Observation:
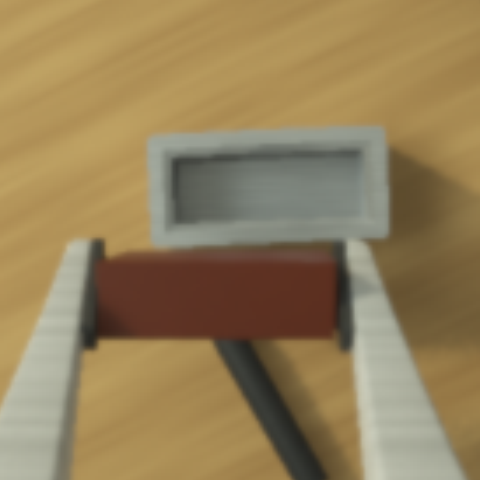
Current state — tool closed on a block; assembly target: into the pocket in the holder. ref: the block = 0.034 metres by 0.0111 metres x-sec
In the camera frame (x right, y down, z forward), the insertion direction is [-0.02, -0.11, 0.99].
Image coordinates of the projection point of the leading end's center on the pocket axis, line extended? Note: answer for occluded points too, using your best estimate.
(267, 182)
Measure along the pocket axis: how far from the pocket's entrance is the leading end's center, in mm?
Hard to tell from nearly end-on: roughly 7 to 29 mm. A look from the side would help.
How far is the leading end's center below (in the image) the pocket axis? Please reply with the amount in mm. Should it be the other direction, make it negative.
+17
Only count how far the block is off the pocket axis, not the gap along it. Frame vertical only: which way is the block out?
Toward the bottom
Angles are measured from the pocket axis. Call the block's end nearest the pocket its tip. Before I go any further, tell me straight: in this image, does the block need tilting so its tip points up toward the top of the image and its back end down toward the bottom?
No
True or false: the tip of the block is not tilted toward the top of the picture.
False
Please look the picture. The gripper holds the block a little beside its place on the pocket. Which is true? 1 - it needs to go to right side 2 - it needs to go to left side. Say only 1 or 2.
1
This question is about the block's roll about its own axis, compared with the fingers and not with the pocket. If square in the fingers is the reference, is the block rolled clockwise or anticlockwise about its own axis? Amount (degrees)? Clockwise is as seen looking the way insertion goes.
0°
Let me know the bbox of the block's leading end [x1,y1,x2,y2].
[128, 250, 325, 315]
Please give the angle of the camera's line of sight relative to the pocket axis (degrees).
3°
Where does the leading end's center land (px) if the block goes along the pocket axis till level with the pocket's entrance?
(229, 280)
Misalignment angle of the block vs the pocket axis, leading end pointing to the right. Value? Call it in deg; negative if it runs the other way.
0
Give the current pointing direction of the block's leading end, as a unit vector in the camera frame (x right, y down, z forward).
[-0.02, -0.15, 0.99]
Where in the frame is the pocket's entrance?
(268, 185)
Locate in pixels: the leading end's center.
(226, 282)
